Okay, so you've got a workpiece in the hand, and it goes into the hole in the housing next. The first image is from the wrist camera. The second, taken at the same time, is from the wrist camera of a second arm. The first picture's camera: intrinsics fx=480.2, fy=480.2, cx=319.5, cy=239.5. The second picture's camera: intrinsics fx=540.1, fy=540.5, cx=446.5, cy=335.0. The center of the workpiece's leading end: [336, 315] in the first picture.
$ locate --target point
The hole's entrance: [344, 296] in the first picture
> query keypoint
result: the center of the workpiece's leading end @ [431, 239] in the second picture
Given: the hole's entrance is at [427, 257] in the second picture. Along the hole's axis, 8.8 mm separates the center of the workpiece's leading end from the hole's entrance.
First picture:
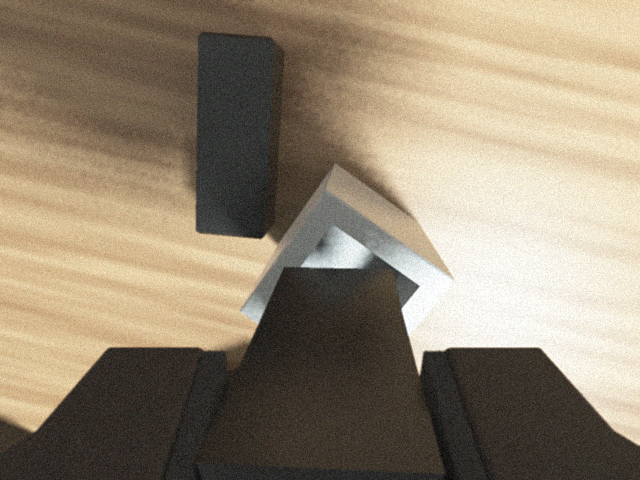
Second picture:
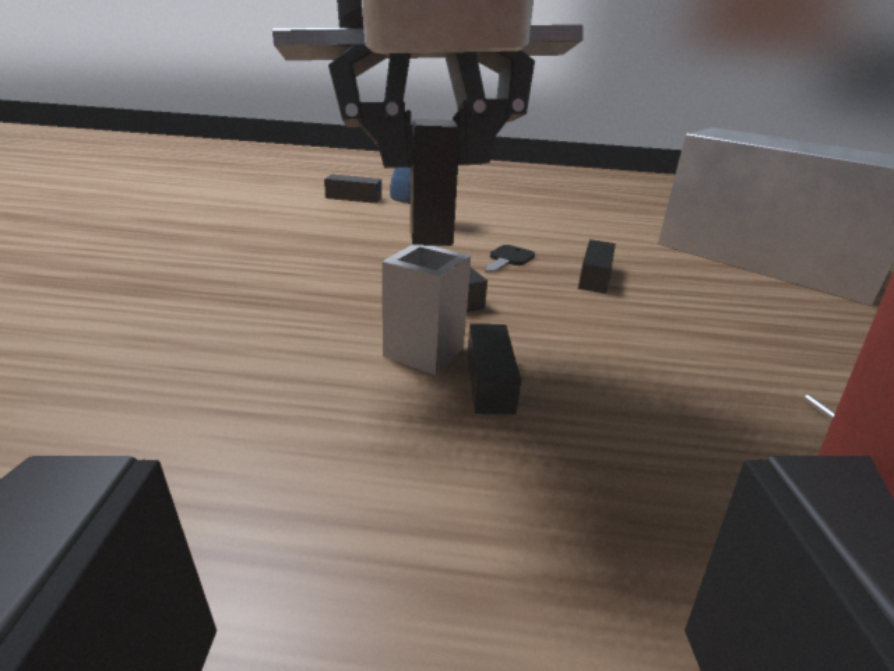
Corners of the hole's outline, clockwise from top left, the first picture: [332, 223], [420, 286], [356, 364], [271, 307]
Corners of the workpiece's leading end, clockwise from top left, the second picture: [411, 232], [446, 233], [451, 245], [414, 245]
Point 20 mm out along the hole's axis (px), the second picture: [429, 214]
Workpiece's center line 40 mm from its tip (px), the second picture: [434, 145]
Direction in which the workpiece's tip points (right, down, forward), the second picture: [-0.05, 0.86, 0.50]
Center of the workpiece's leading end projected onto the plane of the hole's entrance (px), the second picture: [430, 257]
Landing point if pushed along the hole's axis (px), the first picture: [338, 297]
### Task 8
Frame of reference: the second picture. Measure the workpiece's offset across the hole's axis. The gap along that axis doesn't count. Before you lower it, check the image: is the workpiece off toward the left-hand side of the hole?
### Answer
No
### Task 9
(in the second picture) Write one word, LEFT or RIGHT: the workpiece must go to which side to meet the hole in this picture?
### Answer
LEFT
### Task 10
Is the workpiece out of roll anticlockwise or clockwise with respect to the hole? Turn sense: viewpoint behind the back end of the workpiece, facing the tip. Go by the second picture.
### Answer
Anticlockwise
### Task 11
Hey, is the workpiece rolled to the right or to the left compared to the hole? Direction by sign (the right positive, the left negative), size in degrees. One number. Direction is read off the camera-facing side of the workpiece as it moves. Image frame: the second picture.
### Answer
35
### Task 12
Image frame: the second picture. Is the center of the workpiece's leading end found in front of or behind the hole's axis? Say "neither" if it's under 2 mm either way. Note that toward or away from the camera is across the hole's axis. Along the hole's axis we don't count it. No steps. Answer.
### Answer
neither
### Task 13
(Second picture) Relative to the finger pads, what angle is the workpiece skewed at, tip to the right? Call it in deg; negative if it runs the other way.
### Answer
-4
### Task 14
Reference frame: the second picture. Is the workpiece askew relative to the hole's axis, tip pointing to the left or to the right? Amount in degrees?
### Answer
0°
